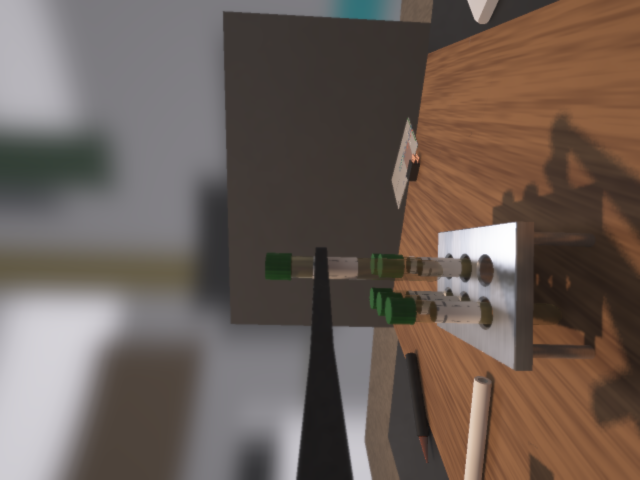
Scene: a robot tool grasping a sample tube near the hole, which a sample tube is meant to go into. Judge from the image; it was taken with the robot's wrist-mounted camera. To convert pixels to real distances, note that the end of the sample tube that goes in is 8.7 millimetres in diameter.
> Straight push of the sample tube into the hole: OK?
Yes. It's lined up and straight, so guide it straight in.

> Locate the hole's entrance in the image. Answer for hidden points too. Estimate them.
(484, 270)

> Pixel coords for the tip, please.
(442, 271)

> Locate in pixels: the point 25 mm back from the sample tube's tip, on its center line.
(381, 269)

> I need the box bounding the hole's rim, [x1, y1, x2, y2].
[477, 256, 492, 284]

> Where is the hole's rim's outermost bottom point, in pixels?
(484, 284)

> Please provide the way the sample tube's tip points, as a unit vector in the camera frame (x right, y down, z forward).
[1.00, 0.03, 0.04]

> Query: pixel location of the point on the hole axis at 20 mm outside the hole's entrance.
(437, 268)

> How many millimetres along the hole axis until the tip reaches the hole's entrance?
18.2 mm

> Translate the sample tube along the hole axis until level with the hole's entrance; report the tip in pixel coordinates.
(485, 272)
